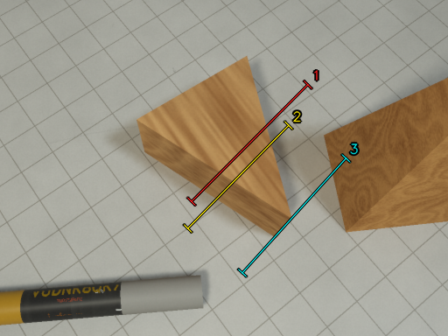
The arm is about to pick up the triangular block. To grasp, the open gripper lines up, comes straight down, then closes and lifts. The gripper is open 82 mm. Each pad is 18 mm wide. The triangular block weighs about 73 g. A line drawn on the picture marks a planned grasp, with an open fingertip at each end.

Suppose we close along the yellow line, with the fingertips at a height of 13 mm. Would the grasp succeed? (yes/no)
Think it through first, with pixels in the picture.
Open fingertips: [187, 228] and [288, 125]
Way in: clear.
The fingers overlap it by 31 mm from their tips.
Width at the pads: 38 mm
Once gripped, the pads press on it about 20° from head-on.
Weight: about 73 g
Center of mass: [221, 144], 17 mm horizontally from the middle of where it's gripped
The pads can hold that.
Answer: yes
